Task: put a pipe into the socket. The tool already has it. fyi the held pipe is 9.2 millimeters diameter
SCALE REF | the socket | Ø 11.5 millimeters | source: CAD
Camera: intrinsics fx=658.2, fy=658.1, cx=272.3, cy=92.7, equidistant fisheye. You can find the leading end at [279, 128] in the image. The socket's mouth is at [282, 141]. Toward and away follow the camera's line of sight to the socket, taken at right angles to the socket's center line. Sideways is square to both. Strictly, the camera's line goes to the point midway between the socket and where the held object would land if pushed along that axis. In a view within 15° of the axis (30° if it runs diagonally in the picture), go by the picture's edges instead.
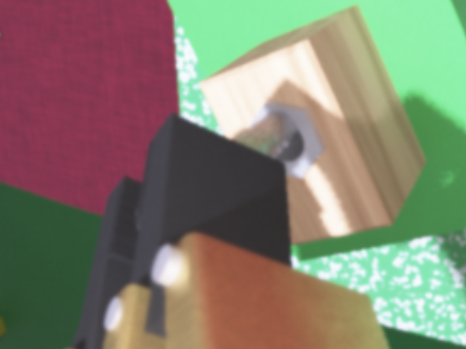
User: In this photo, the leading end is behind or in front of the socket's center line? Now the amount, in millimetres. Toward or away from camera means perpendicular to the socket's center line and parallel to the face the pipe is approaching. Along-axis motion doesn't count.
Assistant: 2.4 mm in front

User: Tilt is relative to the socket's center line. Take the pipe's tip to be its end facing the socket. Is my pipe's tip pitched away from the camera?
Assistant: Yes.

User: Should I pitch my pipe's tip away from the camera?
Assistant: No.
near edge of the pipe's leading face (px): [291, 117]
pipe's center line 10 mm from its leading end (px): [262, 141]
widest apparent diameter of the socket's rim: 46 px
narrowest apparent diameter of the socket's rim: 37 px
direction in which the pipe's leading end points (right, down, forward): [0.38, -0.25, 0.89]
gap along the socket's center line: 0.8 mm
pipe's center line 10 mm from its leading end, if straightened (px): [260, 146]
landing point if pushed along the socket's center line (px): [280, 127]
